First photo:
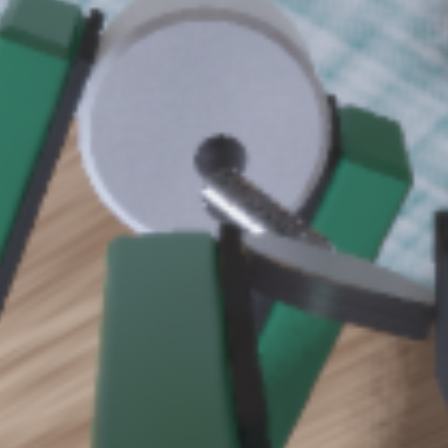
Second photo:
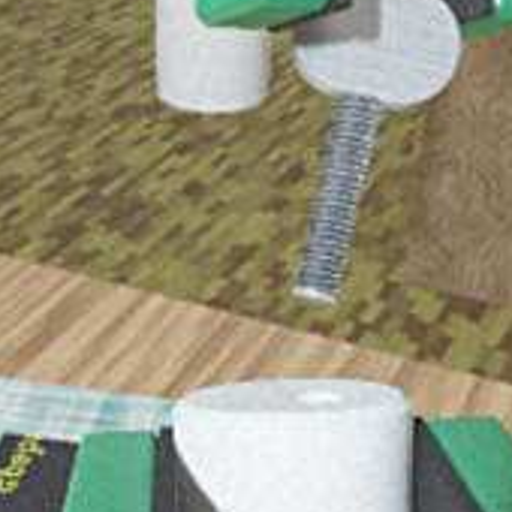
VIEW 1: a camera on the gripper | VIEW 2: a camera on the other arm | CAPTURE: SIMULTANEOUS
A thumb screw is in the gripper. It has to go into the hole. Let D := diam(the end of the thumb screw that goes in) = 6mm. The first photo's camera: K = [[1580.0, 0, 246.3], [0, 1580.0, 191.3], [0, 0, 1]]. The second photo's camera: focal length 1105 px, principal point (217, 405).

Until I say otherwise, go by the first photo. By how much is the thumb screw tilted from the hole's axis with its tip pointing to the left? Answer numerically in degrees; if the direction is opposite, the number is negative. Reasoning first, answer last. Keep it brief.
Tip at (224, 194)
30 mm back along its center line: (328, 276)
If it were straight, that would be at (237, 292)
The difference has a component of 92.8 px to the right
At about 10.4 px/mm, that's 92.8 / 10.4 = 8.9 mm
Its tail end leans asin(8.9 / 30) = 17° that way, so its tip points to the left
So: 17
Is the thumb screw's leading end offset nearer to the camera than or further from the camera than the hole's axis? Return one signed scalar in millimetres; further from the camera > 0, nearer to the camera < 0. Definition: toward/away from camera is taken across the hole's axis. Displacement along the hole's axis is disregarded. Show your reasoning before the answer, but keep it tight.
The first photo: tip at (224, 194), hole at (221, 160)
The second photo: tip at (314, 296), hole at (316, 397)
Let g be the gap along the axis, d the offset away from the first photo's camera, and s the offset to the right in the first photo
s ≈ -0.1 mm
In the first photo it looks 3.9 mm out along the axis: 0.29 g + 0.96 d = 3.9
In the second photo it looks 12.6 mm out along the axis: 0.99 g - 0.13 d + 0.09 s = 12.6
Solving: g = 12.8 mm, d = 0.2 mm
So: 0.2
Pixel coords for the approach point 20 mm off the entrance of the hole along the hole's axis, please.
(227, 213)
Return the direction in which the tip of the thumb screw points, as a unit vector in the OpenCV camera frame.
[-0.35, -0.26, 0.90]
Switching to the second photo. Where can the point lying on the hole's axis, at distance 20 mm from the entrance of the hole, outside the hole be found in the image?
(312, 238)
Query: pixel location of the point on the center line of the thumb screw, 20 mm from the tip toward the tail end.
(351, 139)
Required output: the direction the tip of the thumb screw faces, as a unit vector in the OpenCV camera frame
[-0.23, 0.97, 0.02]
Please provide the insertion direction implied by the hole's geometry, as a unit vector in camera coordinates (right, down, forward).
[0.04, 0.99, 0.17]
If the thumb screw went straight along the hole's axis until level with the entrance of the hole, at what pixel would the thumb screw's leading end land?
(316, 397)
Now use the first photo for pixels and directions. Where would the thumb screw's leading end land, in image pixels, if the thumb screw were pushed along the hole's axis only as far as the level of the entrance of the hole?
(220, 161)
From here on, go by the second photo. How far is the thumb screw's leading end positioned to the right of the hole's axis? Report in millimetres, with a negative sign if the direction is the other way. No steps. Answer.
0.0
